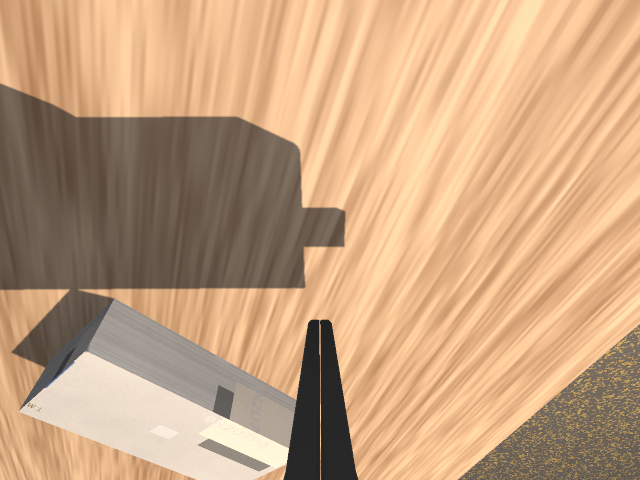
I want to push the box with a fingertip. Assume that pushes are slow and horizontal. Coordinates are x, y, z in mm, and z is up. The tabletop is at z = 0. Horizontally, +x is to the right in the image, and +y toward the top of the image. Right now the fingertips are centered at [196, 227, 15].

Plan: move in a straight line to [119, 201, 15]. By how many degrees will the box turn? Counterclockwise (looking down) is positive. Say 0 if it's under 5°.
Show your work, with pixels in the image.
The push goes from [319, 324] to [96, 376].
In the image, it goes mostly left.
The center of mass is at [179, 408]. Projected to the push's height, it's at [176, 417].
The push's line passes above the center of mass.
Pushing left, above the center of mass, turns it counterclockwise.
Answer: 26
